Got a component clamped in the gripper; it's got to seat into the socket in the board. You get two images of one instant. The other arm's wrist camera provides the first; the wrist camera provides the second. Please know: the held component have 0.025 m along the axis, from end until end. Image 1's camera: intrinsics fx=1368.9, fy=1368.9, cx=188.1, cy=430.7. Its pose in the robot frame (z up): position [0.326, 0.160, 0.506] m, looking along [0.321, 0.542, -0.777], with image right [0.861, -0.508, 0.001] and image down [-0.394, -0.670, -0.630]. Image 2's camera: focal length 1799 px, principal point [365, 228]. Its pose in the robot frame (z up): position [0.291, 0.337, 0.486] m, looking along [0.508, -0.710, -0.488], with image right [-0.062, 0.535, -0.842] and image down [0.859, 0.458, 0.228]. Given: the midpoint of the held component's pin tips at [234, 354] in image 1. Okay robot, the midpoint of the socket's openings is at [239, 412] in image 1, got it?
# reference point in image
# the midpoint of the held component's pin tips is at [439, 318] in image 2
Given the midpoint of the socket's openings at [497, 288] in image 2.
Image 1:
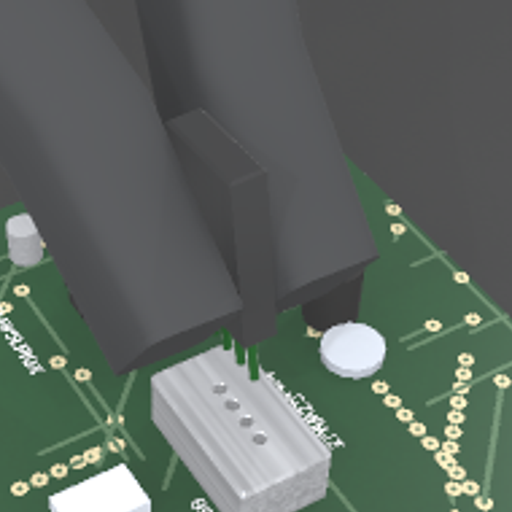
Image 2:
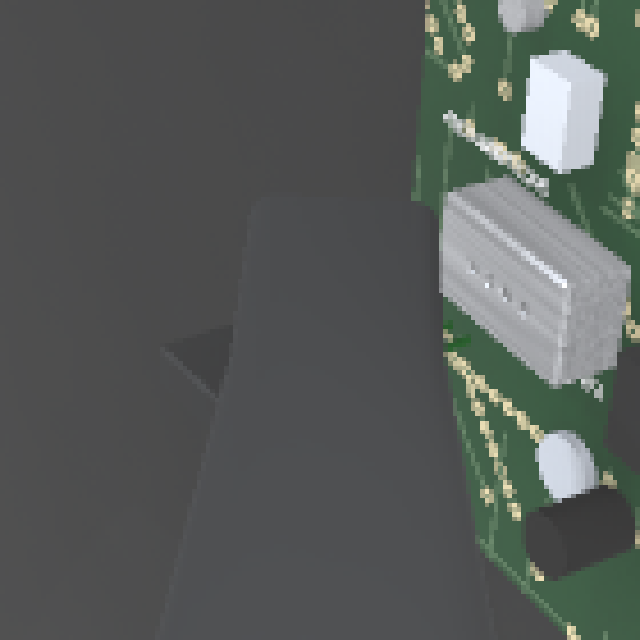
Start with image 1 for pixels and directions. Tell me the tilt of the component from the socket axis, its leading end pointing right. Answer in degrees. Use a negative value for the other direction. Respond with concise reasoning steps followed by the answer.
Leading end at [234, 354]
20 mm back along its center line: [219, 189]
If it were straight, that would be at [240, 198]
The difference has a component of 22.0 px left
At about 11.58 px/mm, that's 22.0 / 11.58 = 1.9 mm
Its rear end leans asin(1.9 / 20) = 5° that way, so its leading end points right
Answer: 5
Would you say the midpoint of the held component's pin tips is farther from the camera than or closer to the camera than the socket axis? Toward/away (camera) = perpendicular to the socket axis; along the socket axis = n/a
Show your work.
Image 1: leading end at [234, 354], socket at [239, 412]
Image 2: leading end at [439, 318], socket at [497, 288]
Let g be the gap along the axis, d the offset away from image 1's camera, and s the offset to the right in image 1
s ≈ -0.7 mm
In image 1 it looks 5.6 mm out along the axis: 0.64 g + 0.77 d = 5.6
In image 2 it looks 5.5 mm out along the axis: 0.84 g - 0.16 d + 0.52 s = 5.5
Solving: g = 7.2 mm, d = 1.3 mm
Answer: farther
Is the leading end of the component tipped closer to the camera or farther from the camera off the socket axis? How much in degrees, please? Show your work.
If it were straight, the component would be seen about 42° from end-on
It's seen about 46° from end-on
Its rear end leans 46 - 42 = 4° farther from the camera, so its leading end points closer to the camera
Answer: closer, 4°
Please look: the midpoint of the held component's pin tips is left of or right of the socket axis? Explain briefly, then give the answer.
Leading end at [234, 354], socket at [239, 412]
Gap along the axis ≈ 7.3 mm
Pushed straight in, it lands at [232, 402]
Its miss has a component of 7.4 px left
Scale that way ≈ 9.88 px/mm
Offset = 7.4 / 9.88 = 0.7 mm
Answer: left
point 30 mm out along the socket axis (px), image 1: [250, 183]
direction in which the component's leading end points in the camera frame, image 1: [0.09, 0.67, 0.73]
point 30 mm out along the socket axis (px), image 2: [195, 379]
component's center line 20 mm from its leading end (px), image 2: [247, 383]
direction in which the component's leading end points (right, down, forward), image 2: [0.78, -0.23, 0.58]
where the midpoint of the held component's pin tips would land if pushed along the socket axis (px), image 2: [507, 297]
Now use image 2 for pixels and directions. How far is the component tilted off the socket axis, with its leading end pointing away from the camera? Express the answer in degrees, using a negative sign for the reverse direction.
6
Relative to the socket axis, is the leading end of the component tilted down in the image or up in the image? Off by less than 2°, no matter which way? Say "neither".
neither
